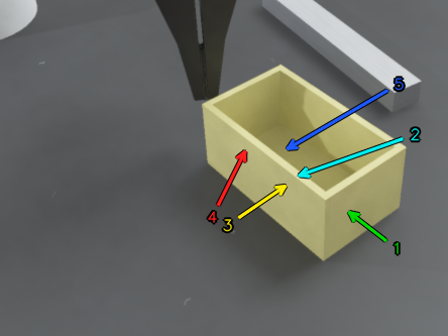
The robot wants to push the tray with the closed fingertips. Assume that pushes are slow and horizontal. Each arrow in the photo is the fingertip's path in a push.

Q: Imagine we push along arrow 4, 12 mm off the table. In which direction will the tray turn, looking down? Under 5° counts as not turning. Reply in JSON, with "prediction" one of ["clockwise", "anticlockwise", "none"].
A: {"prediction": "clockwise"}
